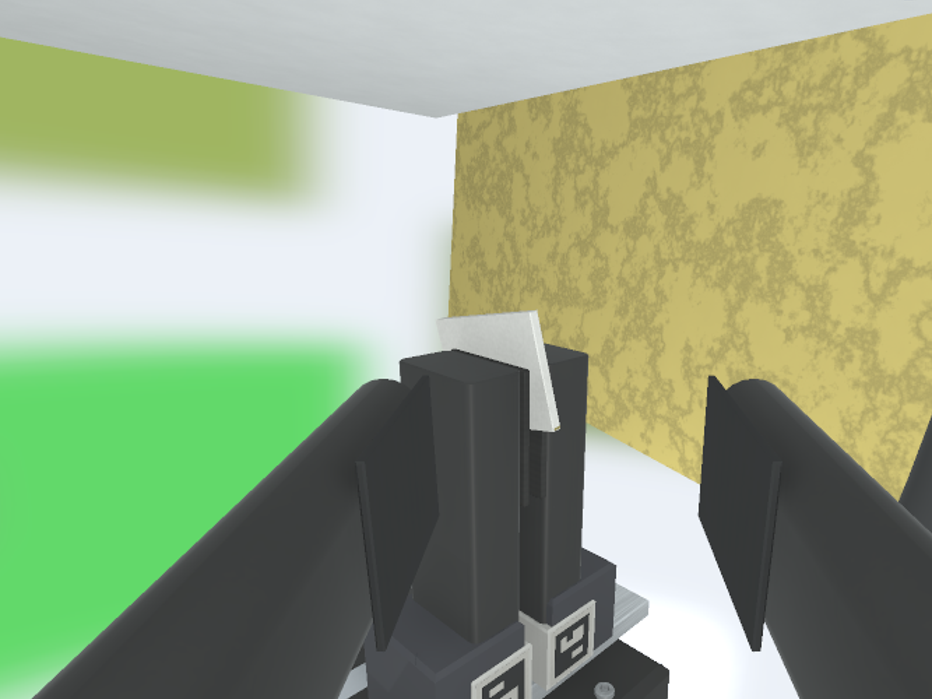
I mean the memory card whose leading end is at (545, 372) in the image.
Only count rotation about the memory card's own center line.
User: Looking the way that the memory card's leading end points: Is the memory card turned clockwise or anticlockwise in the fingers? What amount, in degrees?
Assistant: Clockwise, 6°

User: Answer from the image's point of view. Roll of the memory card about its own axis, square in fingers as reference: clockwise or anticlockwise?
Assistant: Anticlockwise

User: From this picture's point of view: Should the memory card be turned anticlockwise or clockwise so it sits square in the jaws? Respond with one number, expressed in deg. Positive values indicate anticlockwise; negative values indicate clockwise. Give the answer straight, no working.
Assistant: -6

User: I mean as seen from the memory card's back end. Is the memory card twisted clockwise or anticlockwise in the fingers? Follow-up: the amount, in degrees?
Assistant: Clockwise, 6°
